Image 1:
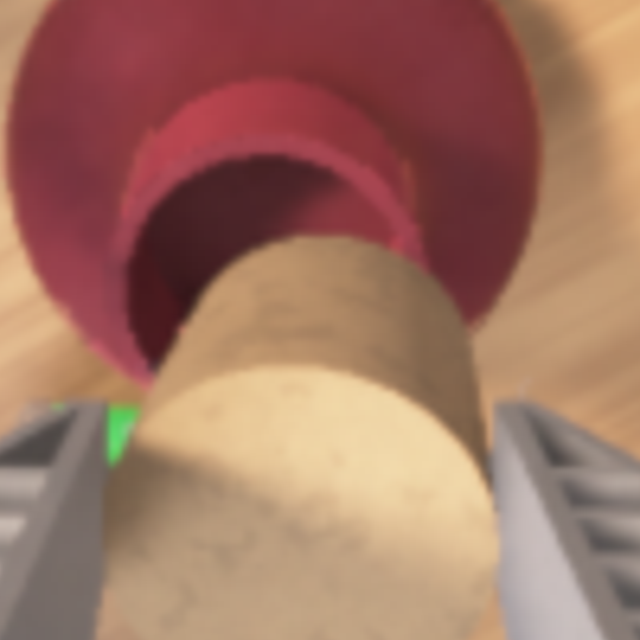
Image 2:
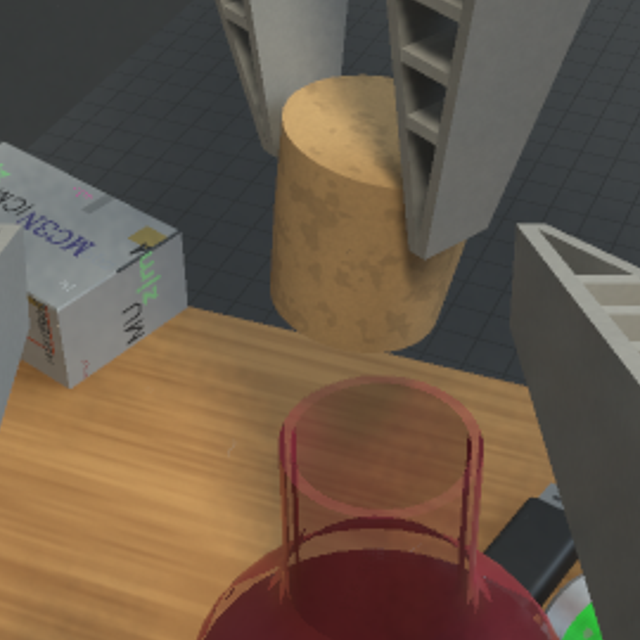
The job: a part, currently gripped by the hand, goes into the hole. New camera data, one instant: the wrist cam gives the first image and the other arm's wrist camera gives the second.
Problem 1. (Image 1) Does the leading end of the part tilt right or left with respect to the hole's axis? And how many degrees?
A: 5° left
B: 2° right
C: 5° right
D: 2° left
C
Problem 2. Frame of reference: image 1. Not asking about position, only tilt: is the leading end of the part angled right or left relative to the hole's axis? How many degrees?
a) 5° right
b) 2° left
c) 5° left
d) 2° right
a
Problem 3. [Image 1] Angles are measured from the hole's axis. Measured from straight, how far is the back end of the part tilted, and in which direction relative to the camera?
8°, away from the camera
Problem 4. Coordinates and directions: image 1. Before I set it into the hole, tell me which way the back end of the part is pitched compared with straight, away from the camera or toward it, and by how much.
Away from the camera by 8°
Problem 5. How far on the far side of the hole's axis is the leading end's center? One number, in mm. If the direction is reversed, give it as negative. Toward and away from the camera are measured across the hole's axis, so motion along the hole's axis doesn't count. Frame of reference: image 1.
-0.6
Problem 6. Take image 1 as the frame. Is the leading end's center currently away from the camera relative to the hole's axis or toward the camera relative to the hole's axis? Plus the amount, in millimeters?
toward, 0.6 mm
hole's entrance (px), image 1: [266, 294]
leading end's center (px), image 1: [328, 371]
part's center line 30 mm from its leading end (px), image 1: [299, 530]
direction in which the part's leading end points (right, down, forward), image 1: [0.08, -0.48, 0.88]
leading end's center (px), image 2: [354, 297]
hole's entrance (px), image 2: [380, 443]
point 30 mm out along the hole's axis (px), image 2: [382, 309]
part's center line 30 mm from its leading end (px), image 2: [385, 144]
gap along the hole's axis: 28.6 mm
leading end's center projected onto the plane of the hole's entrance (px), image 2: [354, 424]
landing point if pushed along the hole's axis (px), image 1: [325, 289]
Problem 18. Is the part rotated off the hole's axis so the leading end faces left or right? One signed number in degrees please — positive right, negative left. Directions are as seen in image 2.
-9
